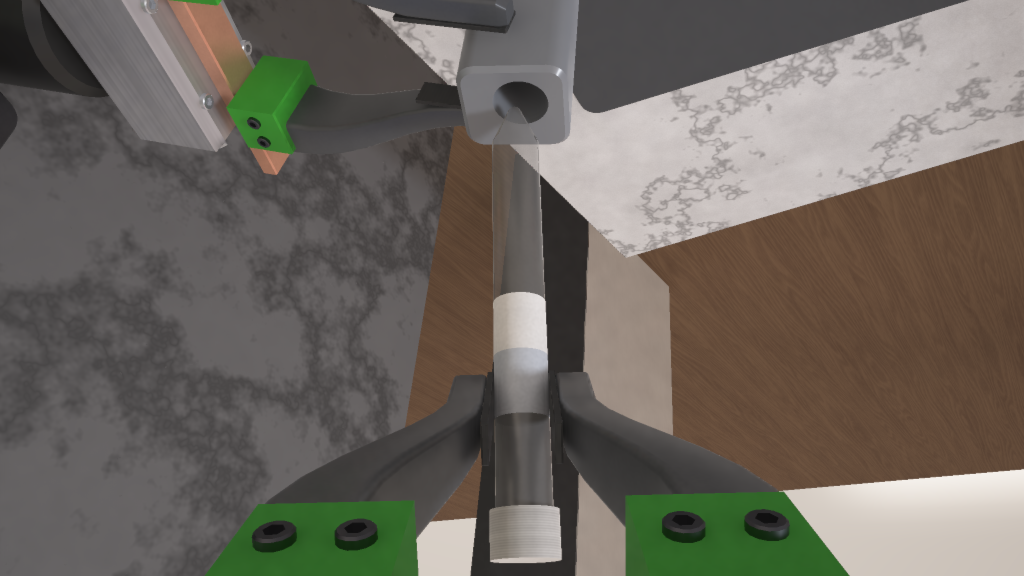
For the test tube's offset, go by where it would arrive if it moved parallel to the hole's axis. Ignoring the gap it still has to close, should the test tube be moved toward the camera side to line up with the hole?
Yes
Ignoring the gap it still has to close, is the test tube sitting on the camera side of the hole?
No
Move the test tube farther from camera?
No
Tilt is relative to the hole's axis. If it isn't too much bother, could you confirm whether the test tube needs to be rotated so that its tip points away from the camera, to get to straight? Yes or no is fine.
Yes
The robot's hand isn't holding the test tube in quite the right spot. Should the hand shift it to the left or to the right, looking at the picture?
It should shift it to the right.
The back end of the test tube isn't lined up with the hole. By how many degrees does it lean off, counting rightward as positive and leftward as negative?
+7°
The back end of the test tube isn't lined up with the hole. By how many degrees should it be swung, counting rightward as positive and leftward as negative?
-7°
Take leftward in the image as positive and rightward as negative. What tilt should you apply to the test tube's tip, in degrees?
-7°
